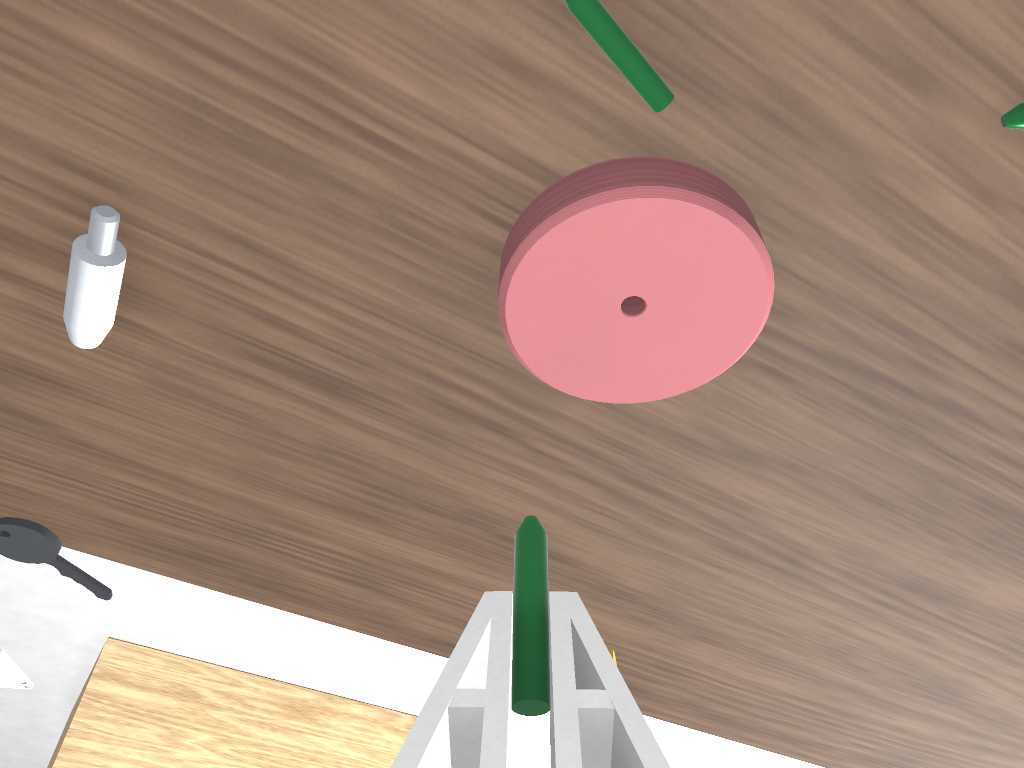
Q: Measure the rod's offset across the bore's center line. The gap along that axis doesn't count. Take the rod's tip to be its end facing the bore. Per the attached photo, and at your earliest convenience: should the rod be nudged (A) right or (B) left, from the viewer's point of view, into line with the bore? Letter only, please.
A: A

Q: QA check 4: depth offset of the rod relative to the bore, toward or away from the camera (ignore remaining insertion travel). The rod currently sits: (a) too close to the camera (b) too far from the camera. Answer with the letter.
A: a

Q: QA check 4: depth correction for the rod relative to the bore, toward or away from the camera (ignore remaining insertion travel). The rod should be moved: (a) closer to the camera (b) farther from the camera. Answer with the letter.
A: b

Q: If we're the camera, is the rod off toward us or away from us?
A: toward us
